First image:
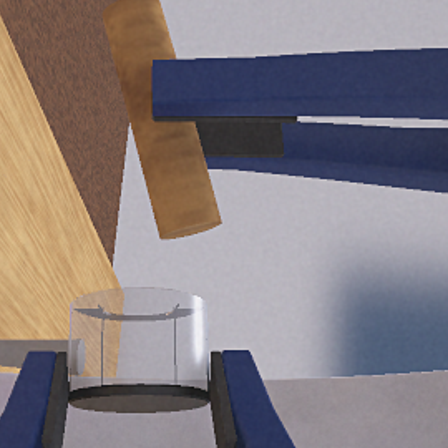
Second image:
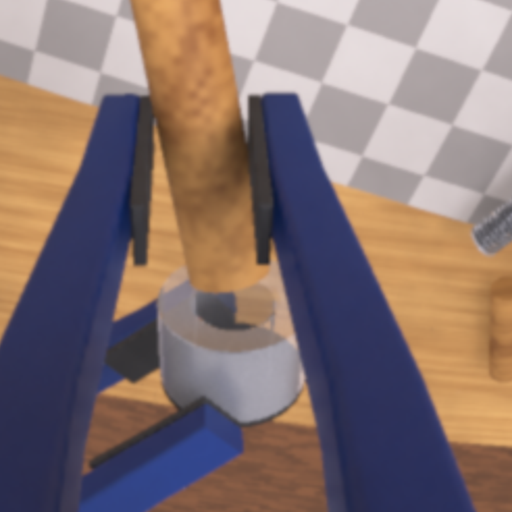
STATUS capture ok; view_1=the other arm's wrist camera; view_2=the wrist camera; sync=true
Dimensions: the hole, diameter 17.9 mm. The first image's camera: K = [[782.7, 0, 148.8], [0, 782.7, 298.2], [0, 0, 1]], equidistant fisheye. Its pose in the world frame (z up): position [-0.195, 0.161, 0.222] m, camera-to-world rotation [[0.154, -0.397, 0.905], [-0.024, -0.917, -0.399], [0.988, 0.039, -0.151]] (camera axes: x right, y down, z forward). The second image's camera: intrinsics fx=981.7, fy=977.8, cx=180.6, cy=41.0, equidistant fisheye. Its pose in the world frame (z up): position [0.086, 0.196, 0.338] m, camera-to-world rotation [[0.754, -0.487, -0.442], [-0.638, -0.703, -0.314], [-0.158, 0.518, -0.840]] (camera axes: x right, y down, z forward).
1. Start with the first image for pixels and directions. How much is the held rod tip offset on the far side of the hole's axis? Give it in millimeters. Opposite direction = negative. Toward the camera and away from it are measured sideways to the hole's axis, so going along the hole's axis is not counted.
-1
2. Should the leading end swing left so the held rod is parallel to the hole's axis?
yes
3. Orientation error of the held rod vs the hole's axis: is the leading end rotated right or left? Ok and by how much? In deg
right, 13 deg
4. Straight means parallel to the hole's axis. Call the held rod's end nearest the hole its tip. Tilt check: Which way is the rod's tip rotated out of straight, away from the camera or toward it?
The tip is rotated 11° away from the camera.
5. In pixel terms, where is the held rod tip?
(190, 230)
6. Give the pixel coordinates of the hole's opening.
(138, 305)
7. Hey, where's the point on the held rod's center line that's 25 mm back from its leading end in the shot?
(165, 136)
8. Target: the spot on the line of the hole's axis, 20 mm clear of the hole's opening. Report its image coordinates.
(138, 228)
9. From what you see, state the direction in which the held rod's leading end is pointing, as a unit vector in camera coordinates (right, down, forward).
[0.24, 0.97, -0.08]
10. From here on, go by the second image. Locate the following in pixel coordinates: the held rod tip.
(229, 273)
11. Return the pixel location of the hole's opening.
(234, 299)
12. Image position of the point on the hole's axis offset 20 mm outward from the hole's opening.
(235, 227)
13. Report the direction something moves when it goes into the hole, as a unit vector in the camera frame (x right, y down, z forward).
[0.02, 0.89, 0.45]
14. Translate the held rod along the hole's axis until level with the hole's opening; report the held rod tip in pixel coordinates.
(228, 341)
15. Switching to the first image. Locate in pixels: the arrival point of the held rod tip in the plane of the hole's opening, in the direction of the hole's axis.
(192, 303)
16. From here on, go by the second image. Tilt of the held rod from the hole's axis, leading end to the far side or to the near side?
near side
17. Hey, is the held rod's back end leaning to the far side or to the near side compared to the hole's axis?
far side
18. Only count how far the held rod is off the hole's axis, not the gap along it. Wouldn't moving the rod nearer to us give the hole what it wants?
No
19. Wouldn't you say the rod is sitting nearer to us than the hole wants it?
Yes
